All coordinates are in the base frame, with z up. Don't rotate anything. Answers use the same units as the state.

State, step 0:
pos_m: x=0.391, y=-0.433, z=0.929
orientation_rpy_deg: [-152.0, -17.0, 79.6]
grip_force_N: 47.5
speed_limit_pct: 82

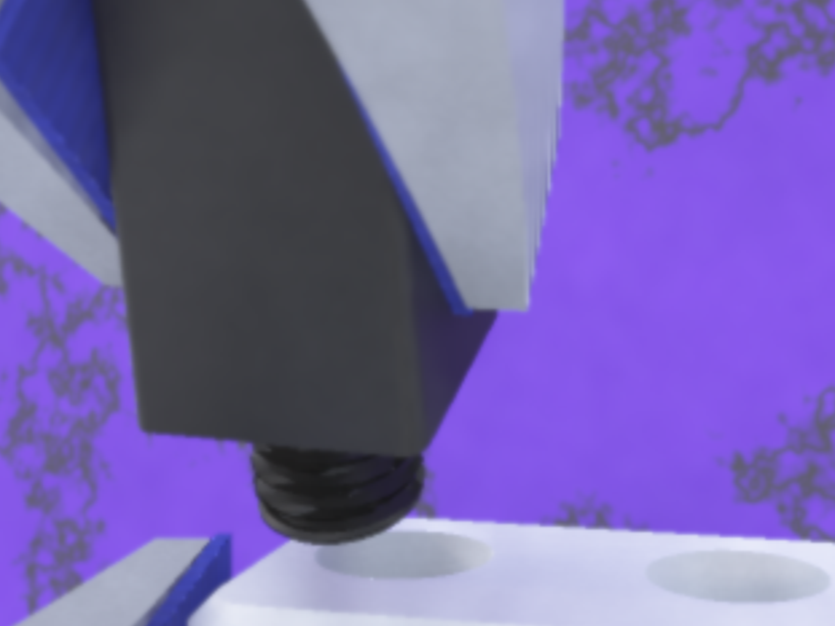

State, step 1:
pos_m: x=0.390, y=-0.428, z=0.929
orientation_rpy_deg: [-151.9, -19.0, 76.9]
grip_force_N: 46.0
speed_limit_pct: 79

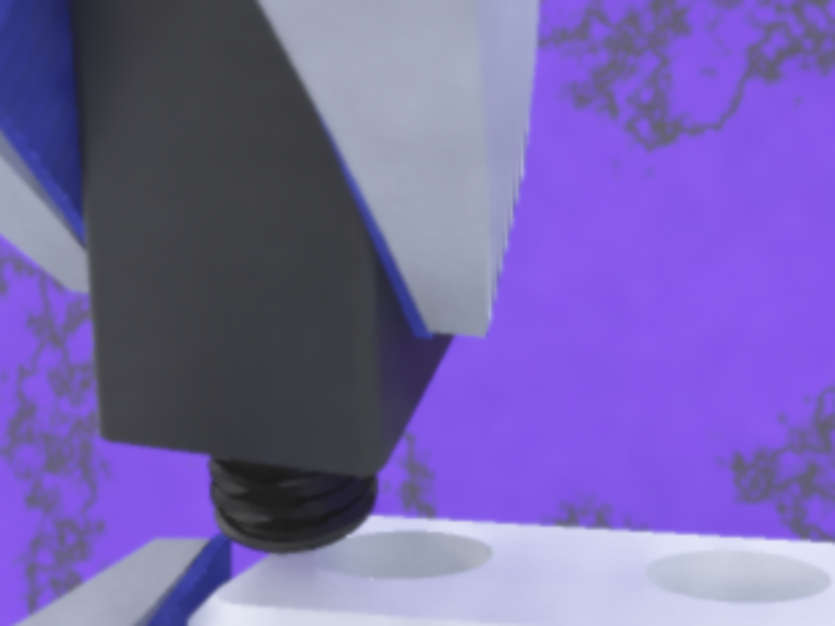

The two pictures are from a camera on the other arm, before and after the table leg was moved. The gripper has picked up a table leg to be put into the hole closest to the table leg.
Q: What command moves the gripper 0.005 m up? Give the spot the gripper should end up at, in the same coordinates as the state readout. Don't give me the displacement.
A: x=0.390, y=-0.428, z=0.934
